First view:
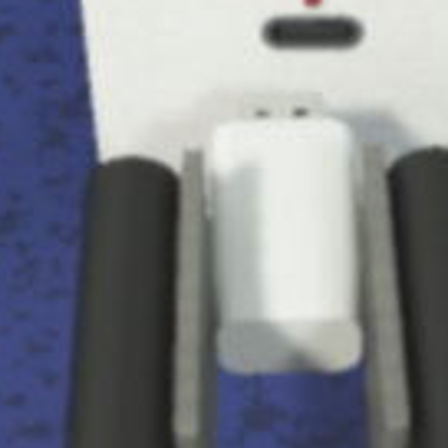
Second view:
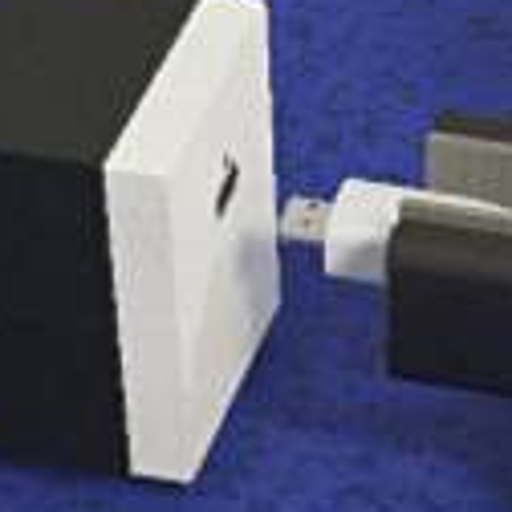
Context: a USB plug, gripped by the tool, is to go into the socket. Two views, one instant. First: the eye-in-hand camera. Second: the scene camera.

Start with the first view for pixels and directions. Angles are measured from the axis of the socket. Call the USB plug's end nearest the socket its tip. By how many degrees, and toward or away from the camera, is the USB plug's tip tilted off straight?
2 degrees, toward the camera.

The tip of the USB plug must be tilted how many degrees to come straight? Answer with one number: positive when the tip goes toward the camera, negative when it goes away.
-2°

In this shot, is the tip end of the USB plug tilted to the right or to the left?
It's tilted to the left.

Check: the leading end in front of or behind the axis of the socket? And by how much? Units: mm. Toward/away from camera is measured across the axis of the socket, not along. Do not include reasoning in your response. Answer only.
behind, 1.0 mm

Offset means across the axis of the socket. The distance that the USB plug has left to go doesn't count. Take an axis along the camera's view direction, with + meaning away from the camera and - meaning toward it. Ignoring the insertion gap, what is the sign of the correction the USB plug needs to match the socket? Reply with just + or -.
-

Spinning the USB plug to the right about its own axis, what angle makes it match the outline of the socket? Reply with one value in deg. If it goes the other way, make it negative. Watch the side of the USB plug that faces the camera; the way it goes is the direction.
0

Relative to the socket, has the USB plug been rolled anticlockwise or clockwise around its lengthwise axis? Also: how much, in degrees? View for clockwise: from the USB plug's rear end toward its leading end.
0°

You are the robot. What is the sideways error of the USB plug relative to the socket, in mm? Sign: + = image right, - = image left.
-3.1 mm

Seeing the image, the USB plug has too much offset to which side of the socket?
The left
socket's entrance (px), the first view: (312, 32)
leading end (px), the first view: (280, 98)
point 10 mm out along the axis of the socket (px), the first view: (313, 98)
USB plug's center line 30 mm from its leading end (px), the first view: (289, 340)
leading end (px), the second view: (284, 218)
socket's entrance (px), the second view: (227, 189)
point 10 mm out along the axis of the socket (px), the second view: (298, 200)
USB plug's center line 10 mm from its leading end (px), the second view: (357, 230)
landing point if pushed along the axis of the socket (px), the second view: (220, 208)
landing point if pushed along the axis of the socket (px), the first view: (281, 39)

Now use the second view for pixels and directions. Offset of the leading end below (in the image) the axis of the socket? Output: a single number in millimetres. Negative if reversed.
2.5

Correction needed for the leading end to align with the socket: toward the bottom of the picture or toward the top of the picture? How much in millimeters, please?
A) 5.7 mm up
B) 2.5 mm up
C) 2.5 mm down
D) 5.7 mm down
B
